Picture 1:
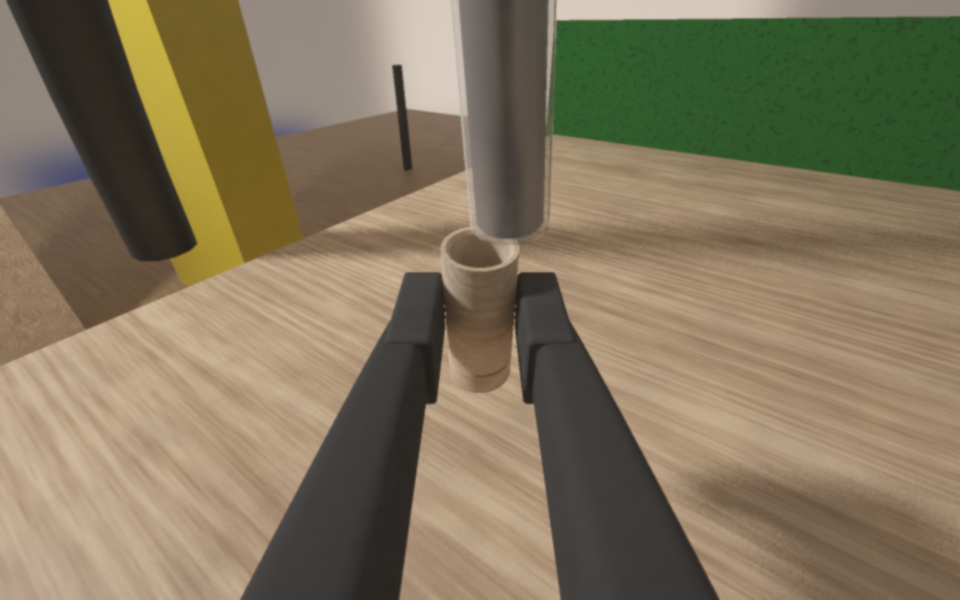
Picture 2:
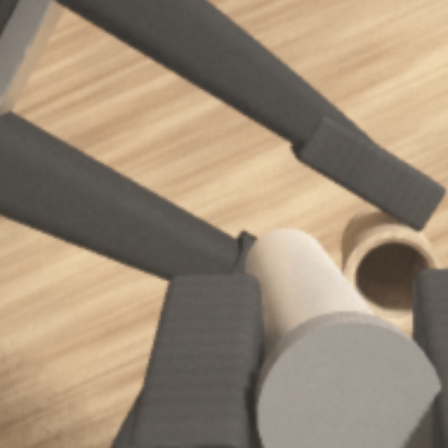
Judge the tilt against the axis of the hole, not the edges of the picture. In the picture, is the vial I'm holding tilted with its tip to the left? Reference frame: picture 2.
Yes

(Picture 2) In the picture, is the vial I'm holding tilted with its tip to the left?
Yes

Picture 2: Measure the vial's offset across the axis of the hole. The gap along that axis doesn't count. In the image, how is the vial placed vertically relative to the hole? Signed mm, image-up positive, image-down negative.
+6.0 mm

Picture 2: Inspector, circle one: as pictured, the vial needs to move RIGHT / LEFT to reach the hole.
Right

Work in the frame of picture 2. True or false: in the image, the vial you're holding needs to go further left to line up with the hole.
False
